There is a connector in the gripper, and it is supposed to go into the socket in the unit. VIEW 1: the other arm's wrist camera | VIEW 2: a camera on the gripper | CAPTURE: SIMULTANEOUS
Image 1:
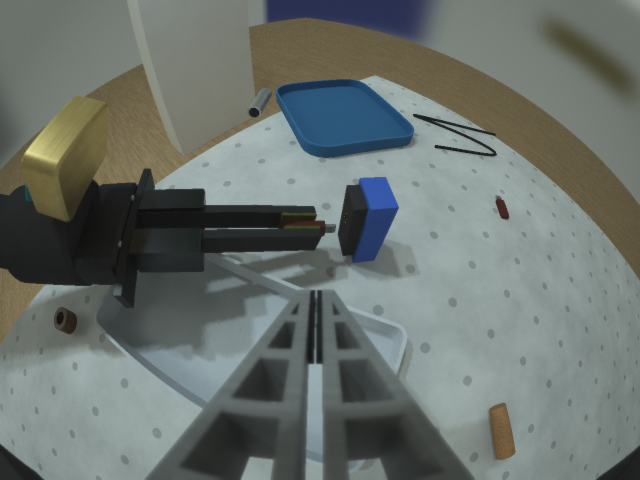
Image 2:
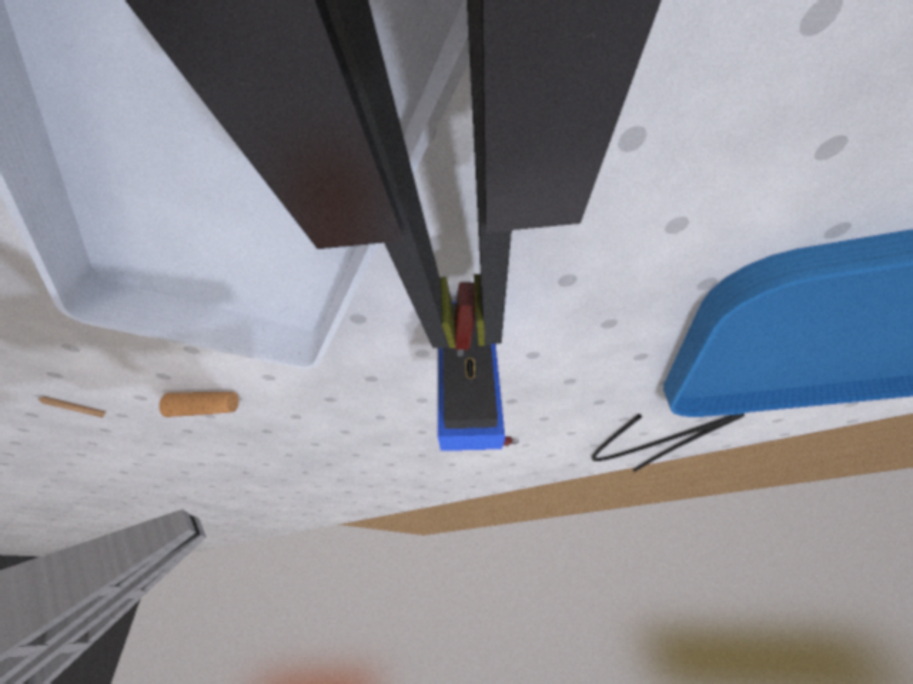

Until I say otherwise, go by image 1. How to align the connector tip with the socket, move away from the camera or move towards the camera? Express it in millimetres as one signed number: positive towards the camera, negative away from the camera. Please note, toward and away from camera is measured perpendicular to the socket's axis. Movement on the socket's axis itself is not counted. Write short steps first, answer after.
Image 1: tip at (335, 228), socket at (345, 218)
Image 2: tip at (459, 347), socket at (470, 368)
Let g be the gap along the axis, d the offset away from image 1's camera, and s the offset downward in image 1
s ≈ 6.1 mm
In image 1 it looks 7.3 mm out along the axis: 0.97 g + 0.23 d = 7.3
In image 2 it looks 7.9 mm out along the axis: 0.49 g + 0.73 d + 0.47 s = 7.9
Solving: g = 7.0 mm, d = 2.2 mm
So: 2.2

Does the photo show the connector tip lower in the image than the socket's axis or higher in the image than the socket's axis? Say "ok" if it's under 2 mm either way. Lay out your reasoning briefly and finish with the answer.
Tip at (335, 228), socket at (345, 218)
Gap along the axis ≈ 7.0 mm
Pushed straight in, it lands at (345, 227)
Its miss has a component of 9.3 px down in the image
Scale that way ≈ 1.51 px/mm
Offset = 9.3 / 1.51 = 6.2 mm
So: Lower

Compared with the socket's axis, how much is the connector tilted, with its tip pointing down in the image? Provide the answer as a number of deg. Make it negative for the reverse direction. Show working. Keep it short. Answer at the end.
Tip at (335, 228)
10 mm back along its center line: (320, 228)
If it were straight, that would be at (320, 229)
The difference has a component of 1.2 px up in the image
At about 1.53 px/mm, that's 1.2 / 1.53 = 0.8 mm
Its tail end leans asin(0.8 / 10) = 5° that way, so its tip points down in the image
So: 5
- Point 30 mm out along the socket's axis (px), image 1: (299, 222)
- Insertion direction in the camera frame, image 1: [0.99, -0.10, 0.12]
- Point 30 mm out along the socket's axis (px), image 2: (470, 323)
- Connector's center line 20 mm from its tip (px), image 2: (464, 316)
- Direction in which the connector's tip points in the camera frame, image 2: [-0.04, 0.55, 0.83]
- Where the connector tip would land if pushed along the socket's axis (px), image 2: (460, 356)

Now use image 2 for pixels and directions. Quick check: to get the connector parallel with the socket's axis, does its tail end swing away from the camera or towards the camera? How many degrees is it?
0 deg

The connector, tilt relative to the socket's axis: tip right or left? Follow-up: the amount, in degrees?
6 deg left
